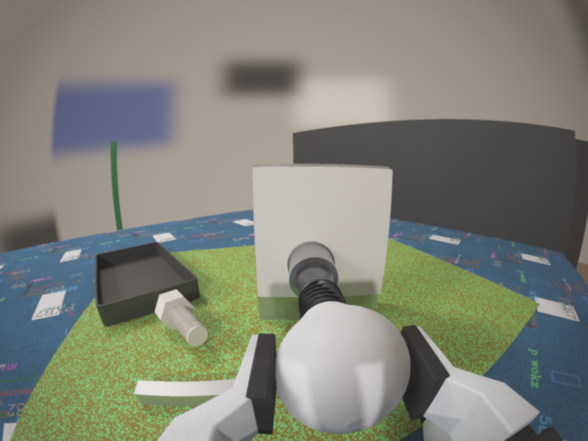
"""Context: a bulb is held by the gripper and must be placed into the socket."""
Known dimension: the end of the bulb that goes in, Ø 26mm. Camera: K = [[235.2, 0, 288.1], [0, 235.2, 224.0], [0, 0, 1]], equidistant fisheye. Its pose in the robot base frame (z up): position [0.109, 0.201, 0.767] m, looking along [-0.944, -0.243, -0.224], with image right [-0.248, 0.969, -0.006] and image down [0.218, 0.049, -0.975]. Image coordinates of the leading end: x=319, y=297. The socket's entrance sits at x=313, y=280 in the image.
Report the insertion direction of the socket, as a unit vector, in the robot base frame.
[-0.97, -0.23, 0.00]
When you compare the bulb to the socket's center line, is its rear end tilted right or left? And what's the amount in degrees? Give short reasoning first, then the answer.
Leading end at x=319, y=297
50 mm back along its center line: x=338, y=357
If it were straight, that would be at x=330, y=358
The difference has a component of 7.9 px right
At about 2.48 px/mm, that's 7.9 / 2.48 = 3.2 mm
Its rear end leans asin(3.2 / 50) = 4° that way, so its leading end points left
Answer: right, 4°
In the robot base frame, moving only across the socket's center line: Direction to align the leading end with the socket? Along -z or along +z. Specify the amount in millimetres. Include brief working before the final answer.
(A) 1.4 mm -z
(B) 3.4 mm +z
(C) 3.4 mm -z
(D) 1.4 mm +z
Move right ≈ -1.4 mm, along [-0.22, 0.96, 0.20]
Move to the far side ≈ 1.1 mm, along [-0.04, 0.19, -0.98]
z: -1.4 × 0.2 + 1.1 × -0.98 = -1.4 mm
Answer: A
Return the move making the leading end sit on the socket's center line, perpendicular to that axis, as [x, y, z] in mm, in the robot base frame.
[0.3, -1.2, -1.3]
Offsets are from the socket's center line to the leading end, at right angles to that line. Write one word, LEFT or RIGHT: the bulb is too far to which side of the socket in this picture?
RIGHT
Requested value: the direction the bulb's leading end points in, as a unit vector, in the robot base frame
[-0.96, -0.29, 0.00]
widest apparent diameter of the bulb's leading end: 40 px
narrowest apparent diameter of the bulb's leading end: 33 px
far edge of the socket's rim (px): x=316, y=296
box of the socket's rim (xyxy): [294, 262, 333, 296]
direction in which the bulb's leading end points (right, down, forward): [-0.04, -0.22, 0.97]
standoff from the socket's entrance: 25.3 mm
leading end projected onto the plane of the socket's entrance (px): x=315, y=278
